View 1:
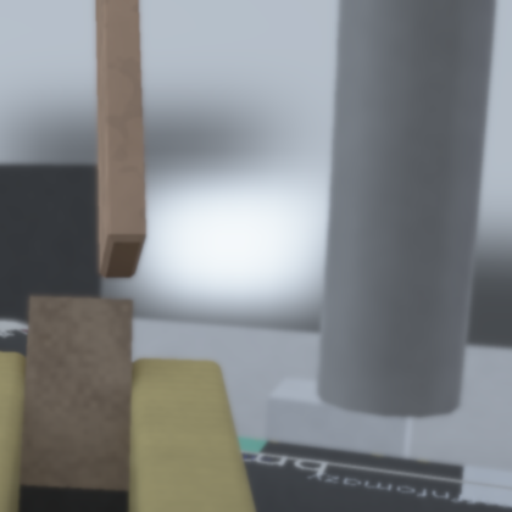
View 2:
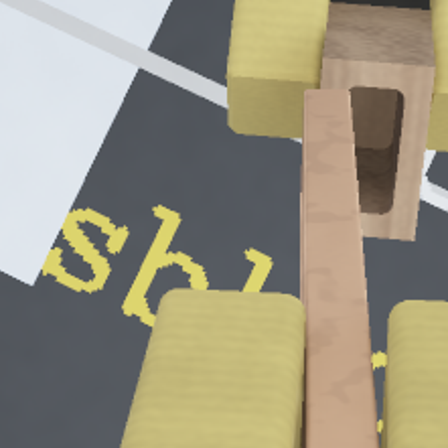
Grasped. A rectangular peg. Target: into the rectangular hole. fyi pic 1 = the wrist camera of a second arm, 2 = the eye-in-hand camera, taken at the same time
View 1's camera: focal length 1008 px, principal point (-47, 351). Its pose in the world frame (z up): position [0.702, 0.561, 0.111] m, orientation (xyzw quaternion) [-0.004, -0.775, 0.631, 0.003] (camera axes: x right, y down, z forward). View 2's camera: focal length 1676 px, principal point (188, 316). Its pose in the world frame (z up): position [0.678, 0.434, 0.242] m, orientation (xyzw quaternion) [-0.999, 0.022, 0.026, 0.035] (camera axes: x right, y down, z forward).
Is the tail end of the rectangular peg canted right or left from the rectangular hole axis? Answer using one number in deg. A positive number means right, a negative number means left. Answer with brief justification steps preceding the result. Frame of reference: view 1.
Leading end at (122, 261)
20 mm back along its center line: (118, 90)
If it were straight, that would be at (126, 91)
The difference has a component of 8.4 px left
At about 9.33 px/mm, that's 8.4 / 9.33 = 0.9 mm
Its tail end leans asin(0.9 / 20) = 3° that way, so its leading end points right
Answer: -3
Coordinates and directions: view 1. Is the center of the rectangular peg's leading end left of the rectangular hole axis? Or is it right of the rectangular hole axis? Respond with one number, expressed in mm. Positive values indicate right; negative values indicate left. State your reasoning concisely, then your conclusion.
Leading end at (122, 261), rectangular hole at (80, 326)
Gap along the axis ≈ 6.4 mm
Pushed straight in, it lands at (120, 319)
Its miss has a component of 40.5 px right
Scale that way ≈ 9.91 px/mm
Offset = 40.5 / 9.91 = 4.1 mm
Answer: 4.1
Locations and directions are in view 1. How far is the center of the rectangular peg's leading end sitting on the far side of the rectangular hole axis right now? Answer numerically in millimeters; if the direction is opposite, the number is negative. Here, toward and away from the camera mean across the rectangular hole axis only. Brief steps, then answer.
View 1: leading end at (122, 261), rectangular hole at (80, 326)
View 2: leading end at (324, 146), rectangular hole at (369, 151)
Let g be the gap along the axis, d the offset away from view 1's camera, and s the offset to the right in view 1
s ≈ 4.1 mm
In view 1 it looks 6.8 mm out along the axis: 0.94 g - 0.33 d + 0.01 s = 6.8
In view 2 it looks -0.4 mm out along the axis: 0.34 g + 0.93 d - 0.09 s = -0.4
Solving: g = 6.4 mm, d = -2.4 mm
Answer: -2.4
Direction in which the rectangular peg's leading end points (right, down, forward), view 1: [-0.03, 0.95, -0.31]
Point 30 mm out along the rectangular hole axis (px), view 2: (366, 291)
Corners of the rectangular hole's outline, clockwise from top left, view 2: (346, 85), (406, 90), (391, 215), (334, 210)
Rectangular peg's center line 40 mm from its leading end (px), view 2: (332, 359)
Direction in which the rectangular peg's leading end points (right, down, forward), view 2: [0.06, -0.43, 0.90]
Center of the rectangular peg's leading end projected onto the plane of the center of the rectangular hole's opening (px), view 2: (327, 121)
